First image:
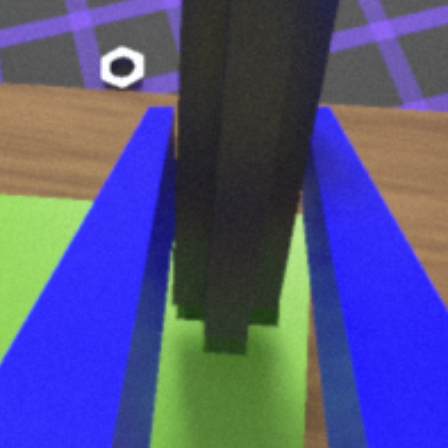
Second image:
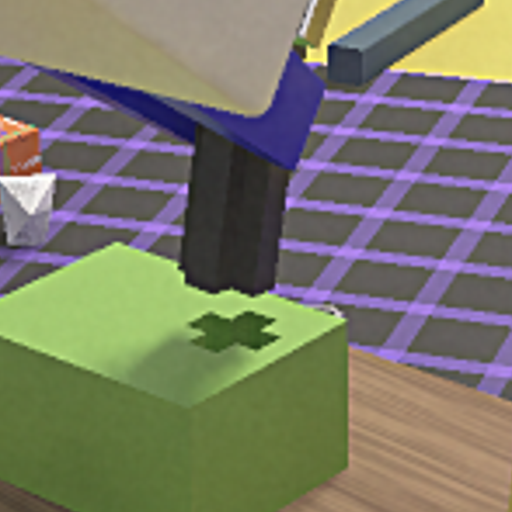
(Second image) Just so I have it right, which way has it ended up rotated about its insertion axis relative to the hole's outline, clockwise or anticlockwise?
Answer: Anticlockwise

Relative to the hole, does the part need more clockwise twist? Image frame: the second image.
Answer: Yes.

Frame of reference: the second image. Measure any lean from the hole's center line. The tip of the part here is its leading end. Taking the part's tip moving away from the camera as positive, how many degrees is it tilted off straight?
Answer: -5°

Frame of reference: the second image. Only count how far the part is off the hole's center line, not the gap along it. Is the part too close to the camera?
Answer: Yes.

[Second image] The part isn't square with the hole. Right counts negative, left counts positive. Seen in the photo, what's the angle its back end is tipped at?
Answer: -8°

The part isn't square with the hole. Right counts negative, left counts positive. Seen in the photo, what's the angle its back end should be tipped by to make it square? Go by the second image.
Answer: 8°

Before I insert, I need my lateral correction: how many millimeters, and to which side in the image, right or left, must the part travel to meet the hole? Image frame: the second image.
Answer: 1.1 mm, right

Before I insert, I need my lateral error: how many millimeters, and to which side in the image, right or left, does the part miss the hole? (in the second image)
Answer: 1.1 mm, left
